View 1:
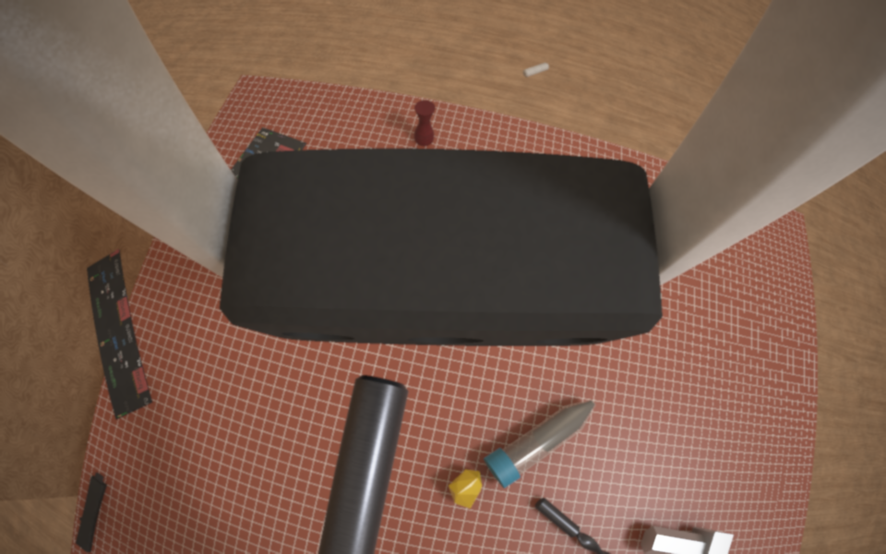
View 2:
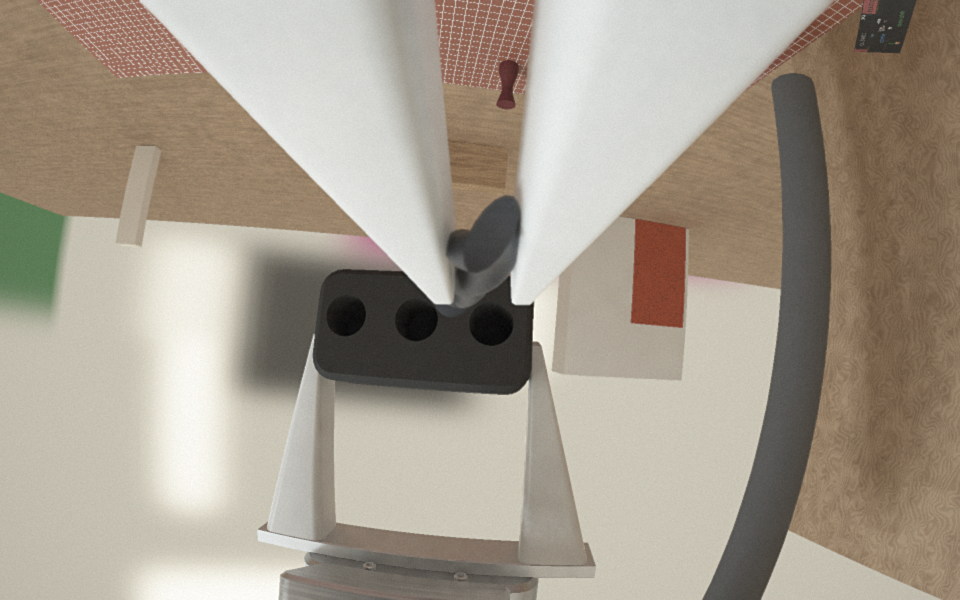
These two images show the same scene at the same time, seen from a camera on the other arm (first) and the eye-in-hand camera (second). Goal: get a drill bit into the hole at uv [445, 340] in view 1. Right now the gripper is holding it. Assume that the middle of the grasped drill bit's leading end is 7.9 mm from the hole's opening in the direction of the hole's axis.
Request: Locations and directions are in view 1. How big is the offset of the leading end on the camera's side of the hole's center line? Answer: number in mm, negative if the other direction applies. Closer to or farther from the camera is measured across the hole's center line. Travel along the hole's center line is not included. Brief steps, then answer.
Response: View 1: leading end at (383, 380), hole at (445, 340)
View 2: leading end at (451, 299), hole at (416, 319)
Let g be the gap along the axis, d the offset away from view 1's camera, and s the offset to the right in view 1
s ≈ -12.0 mm
In view 1 it looks 8.3 mm out along the axis: 1.0 g + 0.08 d + 0.01 s = 8.3
In view 2 it looks -12.0 mm across the axis (down is positive): -0.82 d + 0.58 s = -12.0
Solving: g = 7.9 mm, d = 6.1 mm
Answer: -6.1

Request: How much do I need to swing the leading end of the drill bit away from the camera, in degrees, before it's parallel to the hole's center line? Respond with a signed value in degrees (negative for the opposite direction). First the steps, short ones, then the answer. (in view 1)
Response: If it were straight, the drill bit would be seen about 91° from end-on
It's seen about 85° from end-on
Its back end leans 91 - 85 = 6° toward the camera, so its leading end points away from the camera
Answer: -6

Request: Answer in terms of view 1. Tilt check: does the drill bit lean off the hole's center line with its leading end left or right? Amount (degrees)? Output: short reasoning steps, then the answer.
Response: Leading end at (383, 380)
30 mm back along its center line: (352, 522)
If it were straight, that would be at (381, 521)
The difference has a component of 27.5 px left
At about 4.94 px/mm, that's 27.5 / 4.94 = 5.6 mm
Its back end leans asin(5.6 / 30) = 11° that way, so its leading end points right
Answer: 11° right

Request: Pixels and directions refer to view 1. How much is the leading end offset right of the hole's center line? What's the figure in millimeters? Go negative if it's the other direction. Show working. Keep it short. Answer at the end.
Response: Leading end at (383, 380), hole at (445, 340)
Gap along the axis ≈ 7.9 mm
Pushed straight in, it lands at (384, 341)
Its miss has a component of 61.2 px left
Scale that way ≈ 5.1 px/mm
Offset = 61.2 / 5.1 = 12.0 mm
Answer: -12.0
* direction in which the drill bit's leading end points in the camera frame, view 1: [0.19, -0.92, 0.33]
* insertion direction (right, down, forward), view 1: [0.02, -0.98, 0.22]
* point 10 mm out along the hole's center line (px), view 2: (410, 313)
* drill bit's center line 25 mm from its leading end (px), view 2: (456, 291)
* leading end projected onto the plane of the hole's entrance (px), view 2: (454, 304)

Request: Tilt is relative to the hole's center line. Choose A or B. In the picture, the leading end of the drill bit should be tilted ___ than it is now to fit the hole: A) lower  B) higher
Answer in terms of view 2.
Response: A

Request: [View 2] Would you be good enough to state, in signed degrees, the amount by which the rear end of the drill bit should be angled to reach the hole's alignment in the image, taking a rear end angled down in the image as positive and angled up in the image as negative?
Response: -7°

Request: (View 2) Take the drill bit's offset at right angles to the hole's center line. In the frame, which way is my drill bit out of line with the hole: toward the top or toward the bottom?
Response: top

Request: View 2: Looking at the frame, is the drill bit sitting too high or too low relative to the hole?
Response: Too high
